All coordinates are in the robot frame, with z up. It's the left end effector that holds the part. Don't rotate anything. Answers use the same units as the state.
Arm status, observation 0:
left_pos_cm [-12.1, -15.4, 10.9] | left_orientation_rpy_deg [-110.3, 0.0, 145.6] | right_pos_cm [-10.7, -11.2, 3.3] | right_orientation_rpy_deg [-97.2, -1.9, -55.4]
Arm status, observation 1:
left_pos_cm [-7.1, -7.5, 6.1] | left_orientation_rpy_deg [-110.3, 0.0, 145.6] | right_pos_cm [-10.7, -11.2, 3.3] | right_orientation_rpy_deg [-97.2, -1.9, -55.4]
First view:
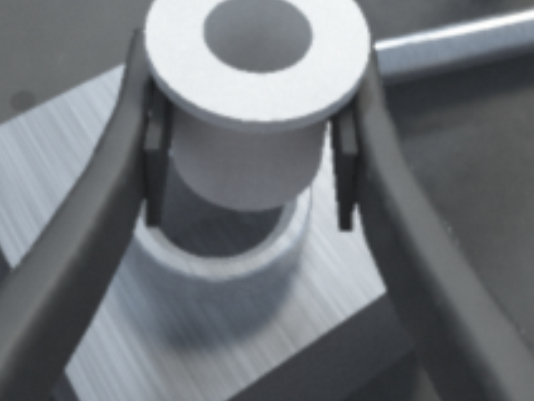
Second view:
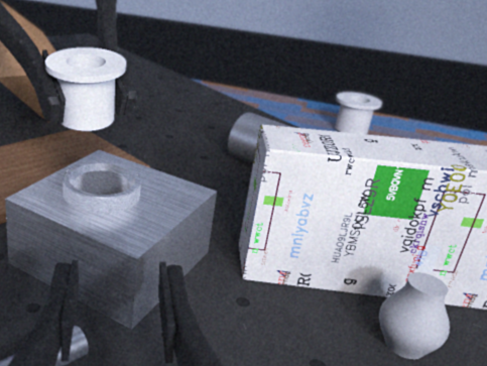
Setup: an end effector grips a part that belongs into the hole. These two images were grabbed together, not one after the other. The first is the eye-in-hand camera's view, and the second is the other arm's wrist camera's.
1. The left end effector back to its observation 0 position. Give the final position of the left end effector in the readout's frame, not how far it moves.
[-12.1, -15.4, 10.9]
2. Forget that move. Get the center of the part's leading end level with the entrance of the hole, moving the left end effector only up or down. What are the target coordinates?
[-7.1, -7.5, 4.0]
